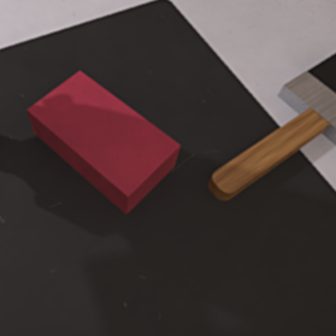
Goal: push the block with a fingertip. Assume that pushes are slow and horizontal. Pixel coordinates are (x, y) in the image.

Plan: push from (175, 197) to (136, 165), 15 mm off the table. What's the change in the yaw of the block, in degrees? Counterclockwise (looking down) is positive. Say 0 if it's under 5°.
0
